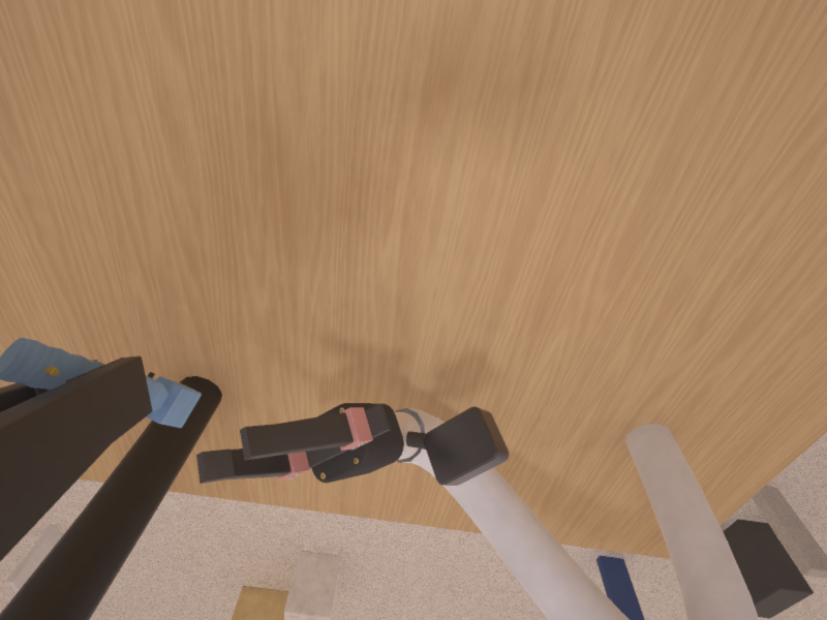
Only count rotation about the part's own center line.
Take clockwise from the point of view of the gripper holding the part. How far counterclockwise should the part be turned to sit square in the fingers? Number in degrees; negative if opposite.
+27
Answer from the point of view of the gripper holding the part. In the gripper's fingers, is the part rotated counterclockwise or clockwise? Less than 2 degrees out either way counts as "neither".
Clockwise
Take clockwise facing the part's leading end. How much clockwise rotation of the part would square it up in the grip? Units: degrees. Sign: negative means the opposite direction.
+27
